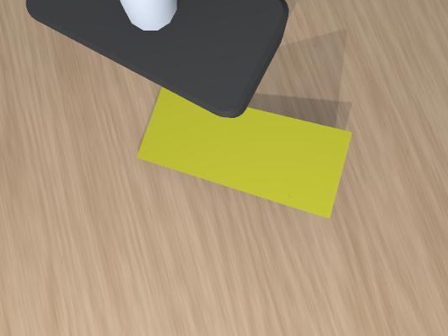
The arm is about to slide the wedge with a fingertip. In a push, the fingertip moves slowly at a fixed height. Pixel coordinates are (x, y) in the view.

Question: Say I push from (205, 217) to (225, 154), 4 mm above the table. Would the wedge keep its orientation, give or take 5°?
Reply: No.
